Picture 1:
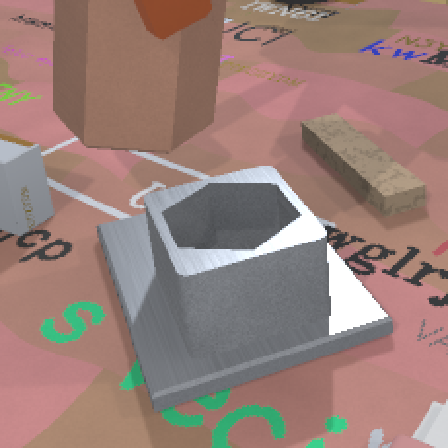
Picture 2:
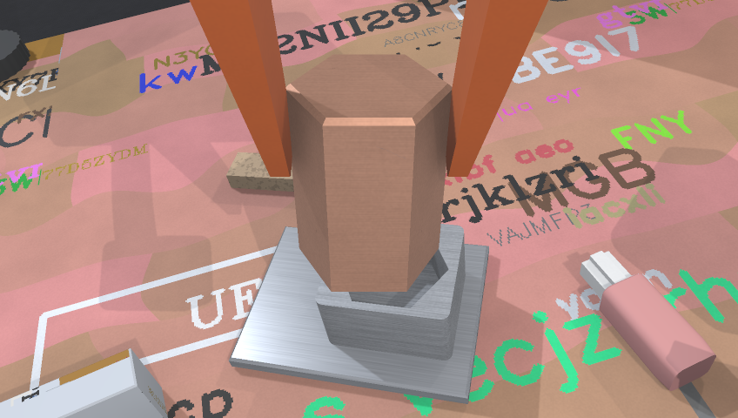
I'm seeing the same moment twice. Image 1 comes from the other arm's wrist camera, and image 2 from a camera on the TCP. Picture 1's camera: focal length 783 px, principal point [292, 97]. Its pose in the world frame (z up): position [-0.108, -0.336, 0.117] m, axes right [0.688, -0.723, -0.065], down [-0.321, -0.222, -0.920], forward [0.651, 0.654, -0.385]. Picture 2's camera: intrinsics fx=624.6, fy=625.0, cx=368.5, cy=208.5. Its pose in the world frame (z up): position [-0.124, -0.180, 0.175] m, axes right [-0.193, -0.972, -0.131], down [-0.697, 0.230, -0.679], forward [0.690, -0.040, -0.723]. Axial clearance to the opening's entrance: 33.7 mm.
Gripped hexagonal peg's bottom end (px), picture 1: [133, 120]
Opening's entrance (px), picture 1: [230, 213]
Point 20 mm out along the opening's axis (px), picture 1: [223, 147]
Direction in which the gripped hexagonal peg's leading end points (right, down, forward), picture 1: [-0.13, 0.91, 0.40]
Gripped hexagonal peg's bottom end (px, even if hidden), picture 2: [369, 251]
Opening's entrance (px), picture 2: [391, 263]
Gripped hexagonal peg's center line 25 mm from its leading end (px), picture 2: [369, 178]
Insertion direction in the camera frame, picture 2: [0.13, 0.68, 0.72]
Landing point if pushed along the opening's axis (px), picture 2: [382, 318]
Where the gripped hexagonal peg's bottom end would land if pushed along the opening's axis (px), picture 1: [152, 237]

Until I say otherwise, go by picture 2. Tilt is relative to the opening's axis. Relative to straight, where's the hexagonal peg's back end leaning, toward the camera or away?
It's leaning away from the camera.

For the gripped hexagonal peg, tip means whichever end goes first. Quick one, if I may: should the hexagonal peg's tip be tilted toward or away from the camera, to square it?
Away

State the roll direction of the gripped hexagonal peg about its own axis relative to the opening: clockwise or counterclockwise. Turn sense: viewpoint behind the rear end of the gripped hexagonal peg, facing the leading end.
Counterclockwise

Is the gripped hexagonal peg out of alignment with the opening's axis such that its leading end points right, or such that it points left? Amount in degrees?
8.5 degrees left

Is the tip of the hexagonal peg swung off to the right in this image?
No.

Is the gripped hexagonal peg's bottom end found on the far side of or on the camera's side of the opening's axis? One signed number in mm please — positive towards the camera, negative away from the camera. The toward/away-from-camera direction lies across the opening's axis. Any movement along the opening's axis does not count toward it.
21.1

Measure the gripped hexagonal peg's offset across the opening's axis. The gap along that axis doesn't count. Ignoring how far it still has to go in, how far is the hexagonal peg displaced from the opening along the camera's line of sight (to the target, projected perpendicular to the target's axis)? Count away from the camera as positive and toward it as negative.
-21.1 mm

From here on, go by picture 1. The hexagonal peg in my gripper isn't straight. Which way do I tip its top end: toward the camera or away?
Away from the camera.

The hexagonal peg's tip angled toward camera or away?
away
